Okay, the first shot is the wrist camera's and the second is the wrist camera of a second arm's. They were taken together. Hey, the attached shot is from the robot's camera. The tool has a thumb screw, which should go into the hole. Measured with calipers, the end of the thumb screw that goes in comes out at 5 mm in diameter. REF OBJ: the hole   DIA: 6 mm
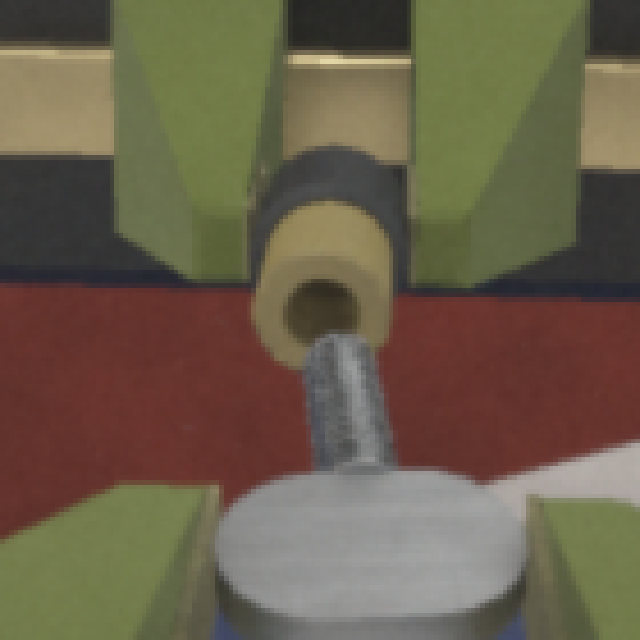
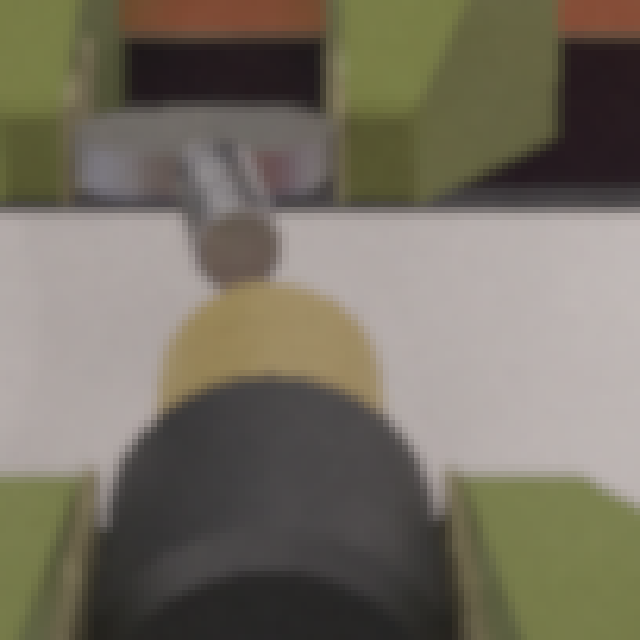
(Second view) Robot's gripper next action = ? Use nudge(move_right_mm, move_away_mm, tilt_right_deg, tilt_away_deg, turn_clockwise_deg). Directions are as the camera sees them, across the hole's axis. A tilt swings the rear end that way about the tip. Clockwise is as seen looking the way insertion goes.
nudge(1.7, 1.5, 7, -6, 0)

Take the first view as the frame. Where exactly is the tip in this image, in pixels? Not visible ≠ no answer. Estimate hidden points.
(339, 363)

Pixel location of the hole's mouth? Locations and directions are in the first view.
(322, 315)

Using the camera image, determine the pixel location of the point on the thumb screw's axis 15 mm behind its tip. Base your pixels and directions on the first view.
(361, 502)

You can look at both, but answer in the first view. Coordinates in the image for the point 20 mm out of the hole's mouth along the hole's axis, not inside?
(306, 446)

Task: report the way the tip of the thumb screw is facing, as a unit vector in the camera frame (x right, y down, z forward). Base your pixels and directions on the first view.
[-0.10, -0.33, 0.94]

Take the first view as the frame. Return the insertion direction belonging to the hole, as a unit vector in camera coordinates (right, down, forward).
[0.02, -0.23, 0.97]

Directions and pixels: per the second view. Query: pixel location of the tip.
(238, 250)

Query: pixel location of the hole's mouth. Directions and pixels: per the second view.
(270, 381)

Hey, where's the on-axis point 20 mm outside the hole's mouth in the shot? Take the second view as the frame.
(270, 213)

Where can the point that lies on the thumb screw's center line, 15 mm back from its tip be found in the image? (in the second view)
(212, 173)

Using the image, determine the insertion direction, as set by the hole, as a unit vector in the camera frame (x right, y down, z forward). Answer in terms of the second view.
[0.00, 0.23, -0.97]

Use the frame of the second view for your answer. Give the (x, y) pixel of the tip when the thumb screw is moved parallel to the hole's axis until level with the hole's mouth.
(234, 352)

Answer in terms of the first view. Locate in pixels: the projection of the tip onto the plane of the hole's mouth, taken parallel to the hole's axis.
(344, 296)

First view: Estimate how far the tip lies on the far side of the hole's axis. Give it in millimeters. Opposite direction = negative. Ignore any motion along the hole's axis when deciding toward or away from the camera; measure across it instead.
-1.7

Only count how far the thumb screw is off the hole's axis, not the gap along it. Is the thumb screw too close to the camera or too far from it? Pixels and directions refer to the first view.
Too close

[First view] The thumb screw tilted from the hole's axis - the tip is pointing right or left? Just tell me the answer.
Left

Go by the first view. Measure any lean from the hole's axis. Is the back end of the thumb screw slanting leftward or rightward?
It slants rightward.
